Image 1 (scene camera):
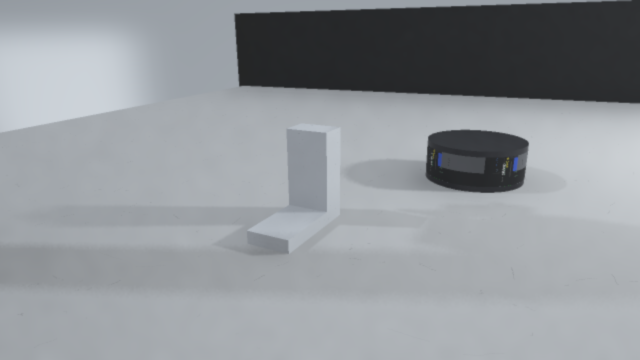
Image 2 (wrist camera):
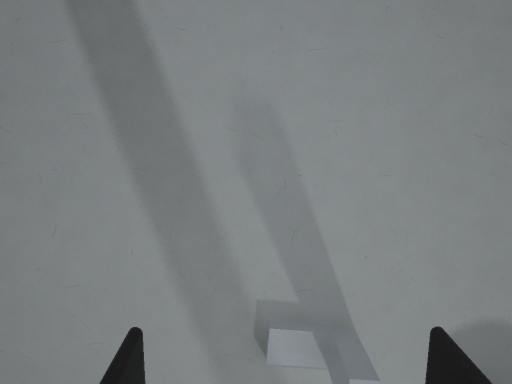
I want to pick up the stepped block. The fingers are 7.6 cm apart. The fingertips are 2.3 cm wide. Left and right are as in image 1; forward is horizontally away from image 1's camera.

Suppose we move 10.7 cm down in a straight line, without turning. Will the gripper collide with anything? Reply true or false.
false
